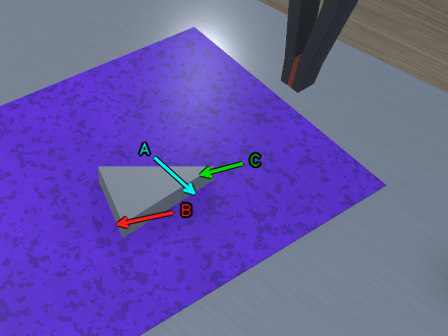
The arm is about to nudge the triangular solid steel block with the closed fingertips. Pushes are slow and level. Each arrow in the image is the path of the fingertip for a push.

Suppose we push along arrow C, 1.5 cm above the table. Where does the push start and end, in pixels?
From (241, 163) to (201, 174)

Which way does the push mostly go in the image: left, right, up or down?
left

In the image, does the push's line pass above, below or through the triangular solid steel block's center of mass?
Through it

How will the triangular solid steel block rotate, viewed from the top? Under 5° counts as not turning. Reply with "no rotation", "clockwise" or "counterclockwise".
no rotation
